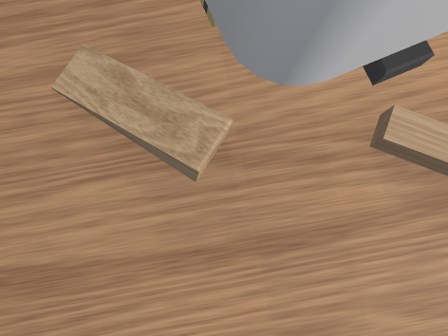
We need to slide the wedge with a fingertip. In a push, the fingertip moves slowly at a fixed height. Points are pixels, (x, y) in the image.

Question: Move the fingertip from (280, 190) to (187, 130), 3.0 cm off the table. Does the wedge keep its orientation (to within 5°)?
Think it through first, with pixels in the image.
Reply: In the image, it goes mostly left.
The center of mass is at (158, 119). Projected to the push's height, it's at (157, 111).
The push's line passes through the center of mass.
Pushing left, through the center of mass, slides it with almost no turn.
Answer: Yes.
